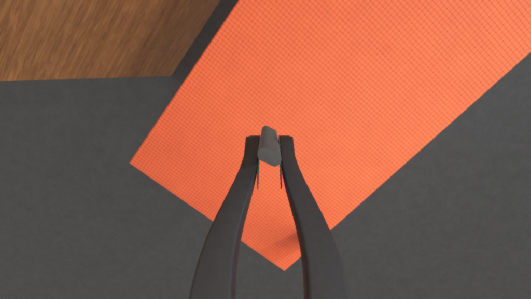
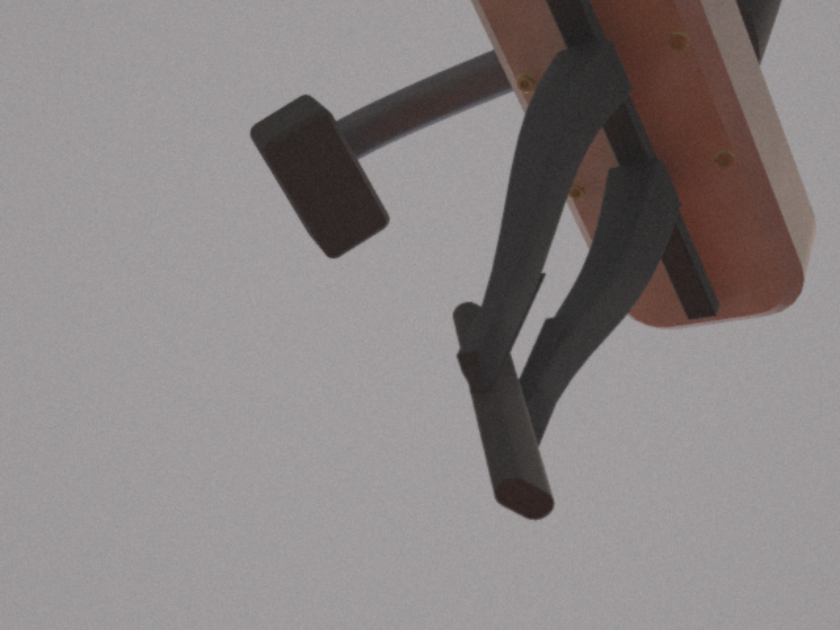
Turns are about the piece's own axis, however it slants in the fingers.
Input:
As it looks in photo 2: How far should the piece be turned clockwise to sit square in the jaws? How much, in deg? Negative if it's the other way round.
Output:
29.1

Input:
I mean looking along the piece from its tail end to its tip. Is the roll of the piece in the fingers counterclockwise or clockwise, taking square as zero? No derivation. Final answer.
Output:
Clockwise

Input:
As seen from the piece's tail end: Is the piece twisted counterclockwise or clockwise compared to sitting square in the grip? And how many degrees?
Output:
Clockwise, 29.1 deg
